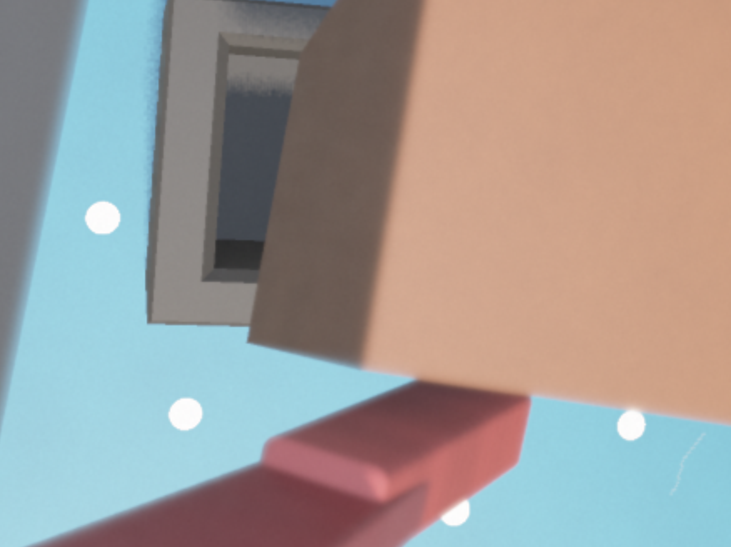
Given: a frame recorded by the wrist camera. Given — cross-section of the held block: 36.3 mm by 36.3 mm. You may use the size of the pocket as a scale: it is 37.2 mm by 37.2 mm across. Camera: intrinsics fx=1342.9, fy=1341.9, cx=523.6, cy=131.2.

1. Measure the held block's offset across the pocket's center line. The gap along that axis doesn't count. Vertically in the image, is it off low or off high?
Low

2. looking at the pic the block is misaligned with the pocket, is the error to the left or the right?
to the right

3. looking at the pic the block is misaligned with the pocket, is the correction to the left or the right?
to the left

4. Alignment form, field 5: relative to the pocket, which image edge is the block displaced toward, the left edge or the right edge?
Right edge

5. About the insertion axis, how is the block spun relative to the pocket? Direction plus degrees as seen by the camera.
CW 7.3°

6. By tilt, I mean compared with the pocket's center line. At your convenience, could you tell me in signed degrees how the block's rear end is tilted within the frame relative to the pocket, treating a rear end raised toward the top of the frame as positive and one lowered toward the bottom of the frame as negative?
+9.1°

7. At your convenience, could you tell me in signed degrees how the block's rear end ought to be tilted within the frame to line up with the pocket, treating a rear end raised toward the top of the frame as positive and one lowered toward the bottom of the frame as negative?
-9.1°

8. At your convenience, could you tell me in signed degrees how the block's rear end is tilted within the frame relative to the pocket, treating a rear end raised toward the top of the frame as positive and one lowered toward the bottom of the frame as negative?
+9.1°
